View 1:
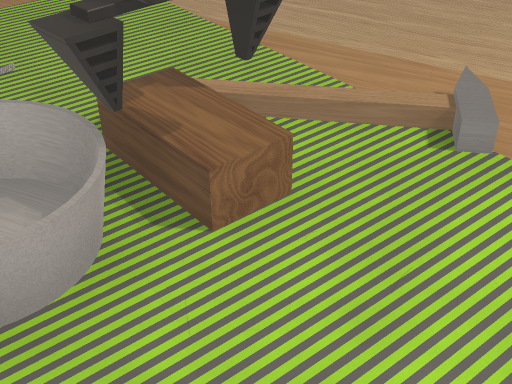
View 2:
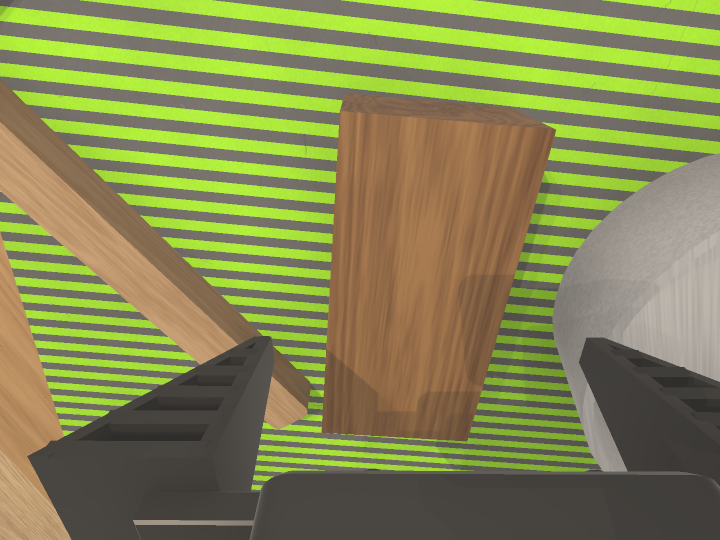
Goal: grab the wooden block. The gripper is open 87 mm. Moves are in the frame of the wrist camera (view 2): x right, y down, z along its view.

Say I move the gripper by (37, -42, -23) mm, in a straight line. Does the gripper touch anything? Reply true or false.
false

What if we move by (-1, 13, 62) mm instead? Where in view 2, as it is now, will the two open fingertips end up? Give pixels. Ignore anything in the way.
(300, 351) and (505, 352)

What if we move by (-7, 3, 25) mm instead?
(267, 345) and (524, 346)

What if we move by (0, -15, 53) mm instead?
(299, 288) and (515, 288)

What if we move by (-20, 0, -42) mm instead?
(118, 390) and (591, 392)

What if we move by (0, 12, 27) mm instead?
(288, 370) and (542, 370)
